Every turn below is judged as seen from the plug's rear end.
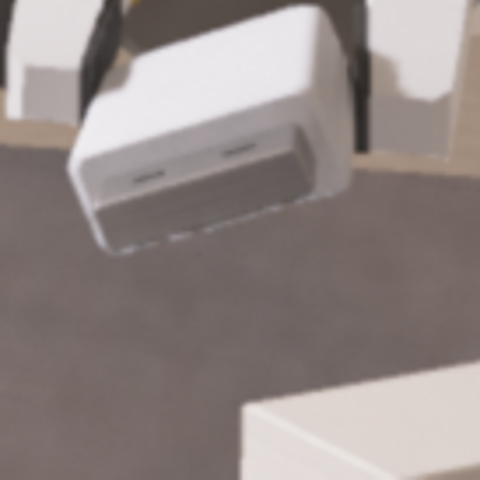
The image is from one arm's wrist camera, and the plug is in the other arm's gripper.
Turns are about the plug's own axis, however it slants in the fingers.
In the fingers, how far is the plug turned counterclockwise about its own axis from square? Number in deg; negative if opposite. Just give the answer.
-23
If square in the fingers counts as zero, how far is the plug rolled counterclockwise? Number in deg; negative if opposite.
-23
